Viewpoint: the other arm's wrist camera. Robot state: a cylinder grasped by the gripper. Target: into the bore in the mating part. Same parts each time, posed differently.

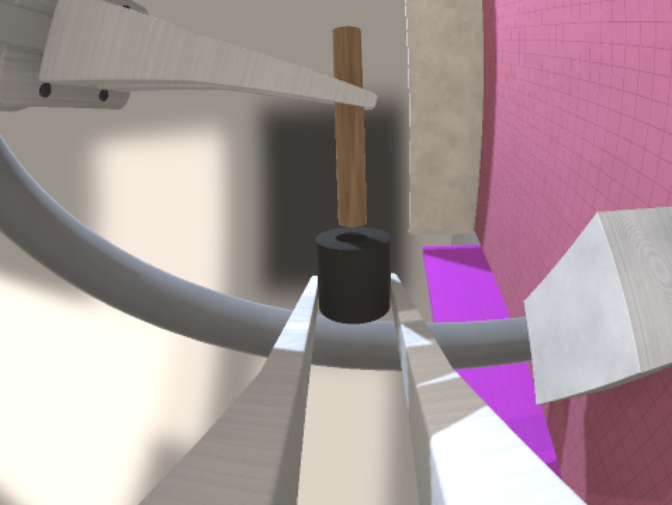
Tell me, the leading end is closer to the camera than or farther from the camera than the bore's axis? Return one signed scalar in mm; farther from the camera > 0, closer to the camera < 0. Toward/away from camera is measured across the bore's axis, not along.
0

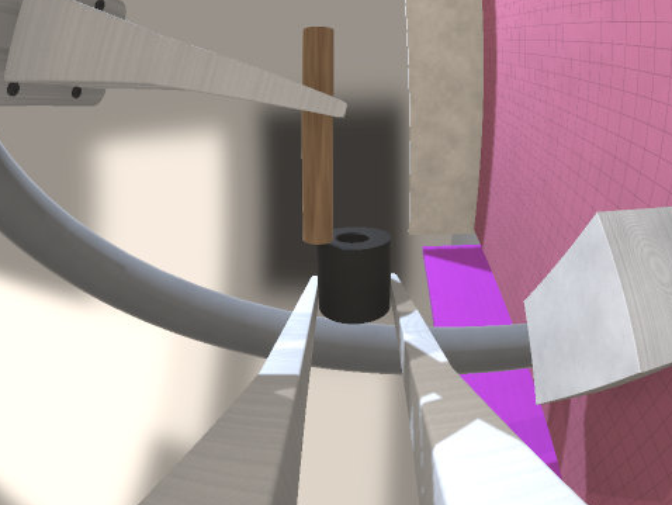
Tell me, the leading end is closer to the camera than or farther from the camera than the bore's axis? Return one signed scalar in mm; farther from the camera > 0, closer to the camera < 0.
-8

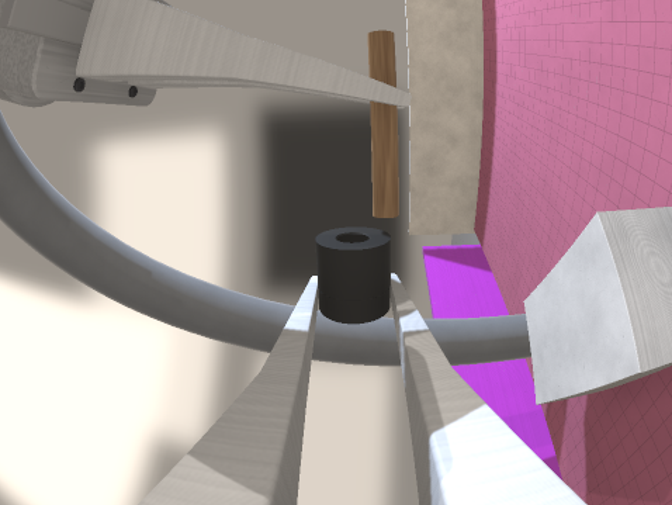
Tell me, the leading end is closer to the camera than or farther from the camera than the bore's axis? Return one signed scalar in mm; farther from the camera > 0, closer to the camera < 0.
7

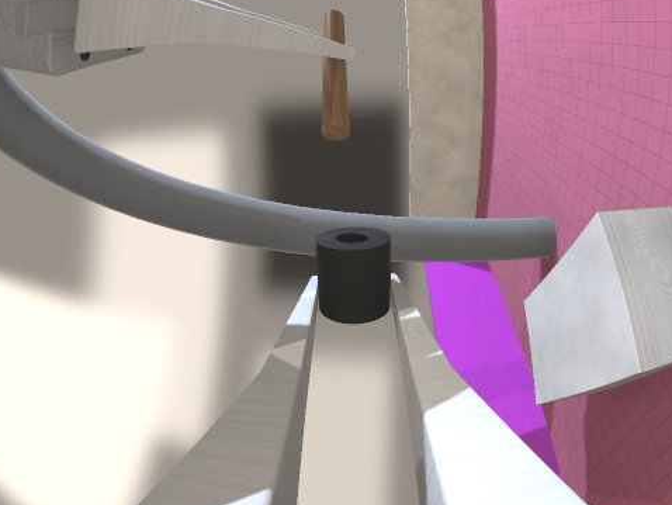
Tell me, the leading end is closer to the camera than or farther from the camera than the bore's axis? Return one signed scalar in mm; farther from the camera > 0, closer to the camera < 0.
7

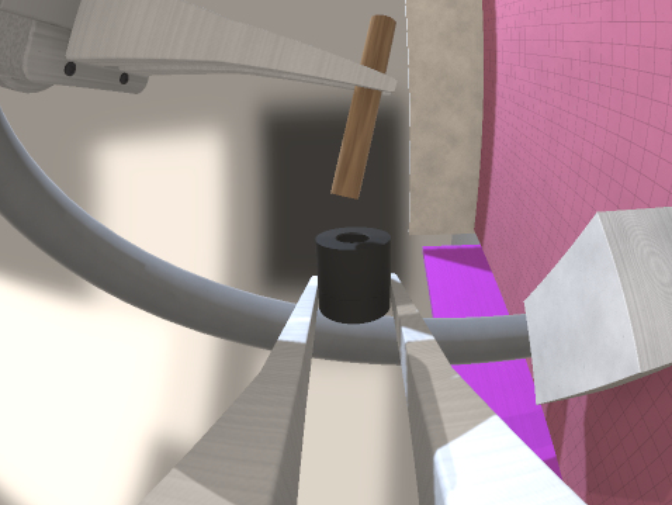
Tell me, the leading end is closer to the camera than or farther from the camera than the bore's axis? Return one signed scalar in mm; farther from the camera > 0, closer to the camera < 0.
0

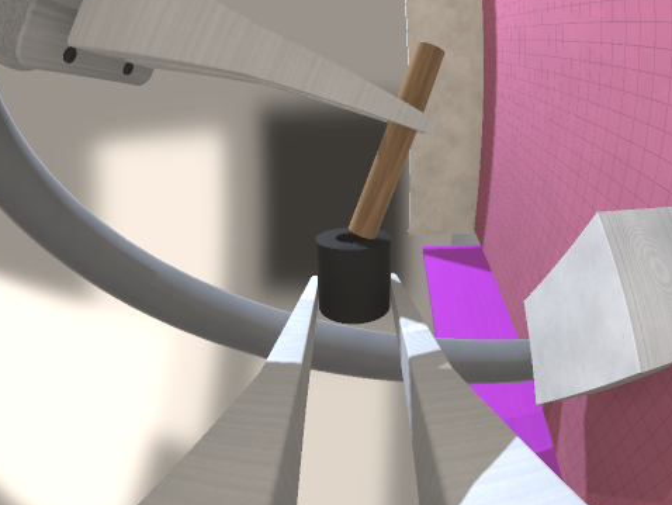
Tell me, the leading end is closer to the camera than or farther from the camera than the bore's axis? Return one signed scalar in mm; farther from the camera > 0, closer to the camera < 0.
-2

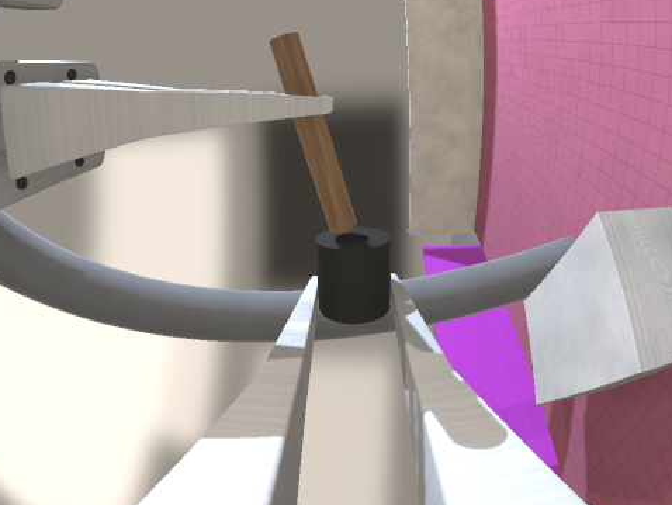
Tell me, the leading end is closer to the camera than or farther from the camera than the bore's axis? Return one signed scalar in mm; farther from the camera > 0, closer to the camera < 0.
0

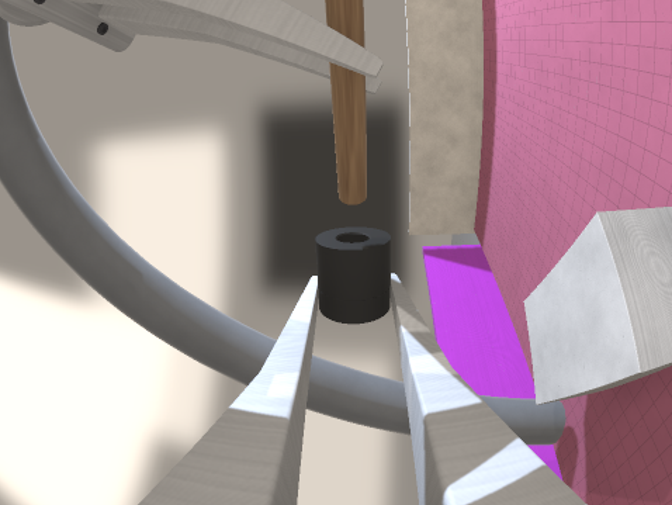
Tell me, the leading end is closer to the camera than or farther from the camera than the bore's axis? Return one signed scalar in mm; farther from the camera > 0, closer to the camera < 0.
0
